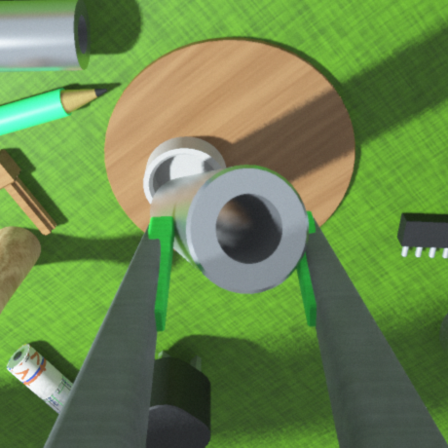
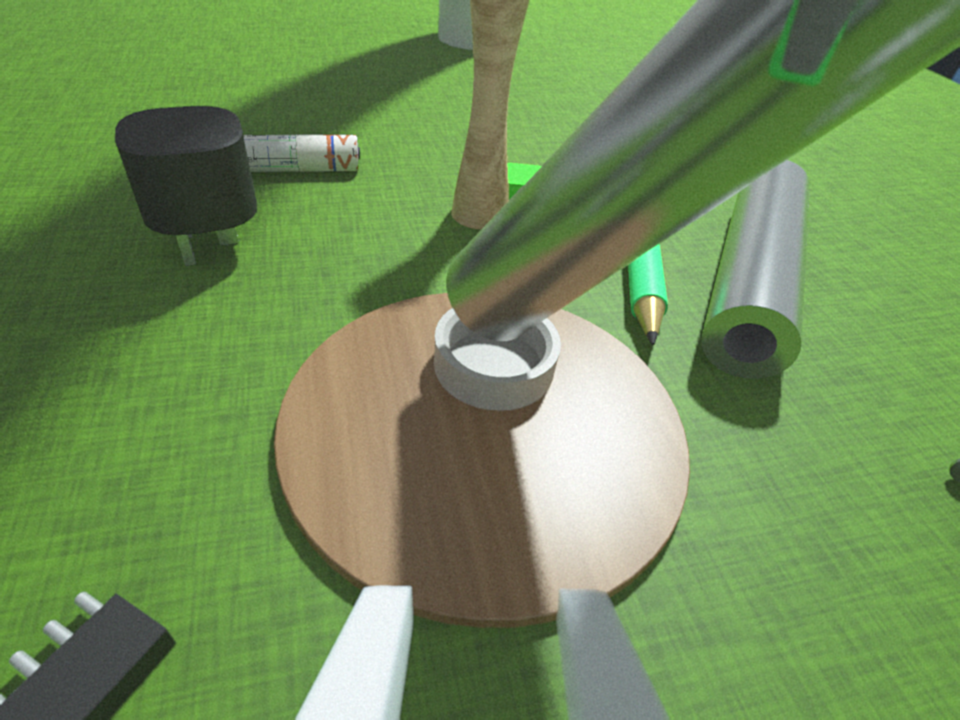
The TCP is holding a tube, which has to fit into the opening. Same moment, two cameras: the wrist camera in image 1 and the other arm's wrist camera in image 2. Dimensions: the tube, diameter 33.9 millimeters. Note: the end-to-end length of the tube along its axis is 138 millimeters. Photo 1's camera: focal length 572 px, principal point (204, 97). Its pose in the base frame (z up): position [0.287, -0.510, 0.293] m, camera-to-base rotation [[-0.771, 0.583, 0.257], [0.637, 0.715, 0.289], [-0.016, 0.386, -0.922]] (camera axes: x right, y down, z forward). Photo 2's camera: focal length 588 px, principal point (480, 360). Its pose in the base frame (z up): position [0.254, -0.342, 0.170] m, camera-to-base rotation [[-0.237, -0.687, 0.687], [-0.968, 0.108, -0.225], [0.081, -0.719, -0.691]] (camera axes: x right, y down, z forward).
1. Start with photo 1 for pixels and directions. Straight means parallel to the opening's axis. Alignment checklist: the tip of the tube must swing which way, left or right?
right
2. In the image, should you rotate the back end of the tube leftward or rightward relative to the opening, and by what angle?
Leftward, 7°
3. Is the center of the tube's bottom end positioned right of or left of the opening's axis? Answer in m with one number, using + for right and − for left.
0.0004
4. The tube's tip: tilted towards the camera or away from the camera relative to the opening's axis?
Away
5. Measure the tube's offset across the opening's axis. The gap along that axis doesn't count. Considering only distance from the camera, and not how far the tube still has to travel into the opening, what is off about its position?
It is too far from the camera
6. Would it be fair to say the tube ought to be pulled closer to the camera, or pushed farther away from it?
pulled
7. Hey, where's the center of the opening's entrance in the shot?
(185, 185)
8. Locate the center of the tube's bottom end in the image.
(183, 211)
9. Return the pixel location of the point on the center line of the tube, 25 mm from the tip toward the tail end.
(190, 213)
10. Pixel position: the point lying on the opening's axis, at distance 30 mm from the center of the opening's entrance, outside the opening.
(182, 218)
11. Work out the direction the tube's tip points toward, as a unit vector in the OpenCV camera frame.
[-0.16, 0.16, 0.97]
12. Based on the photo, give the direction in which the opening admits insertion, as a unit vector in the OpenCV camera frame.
[0.02, -0.39, 0.92]
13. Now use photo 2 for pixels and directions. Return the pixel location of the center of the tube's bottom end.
(492, 293)
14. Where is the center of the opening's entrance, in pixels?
(498, 337)
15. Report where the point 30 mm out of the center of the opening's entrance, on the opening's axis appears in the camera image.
(507, 266)
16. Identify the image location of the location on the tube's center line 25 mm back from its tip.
(532, 259)
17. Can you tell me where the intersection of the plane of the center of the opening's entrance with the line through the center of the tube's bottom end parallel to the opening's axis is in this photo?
(487, 333)
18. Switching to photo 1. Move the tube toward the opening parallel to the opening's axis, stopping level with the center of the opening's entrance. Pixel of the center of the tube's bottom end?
(185, 192)
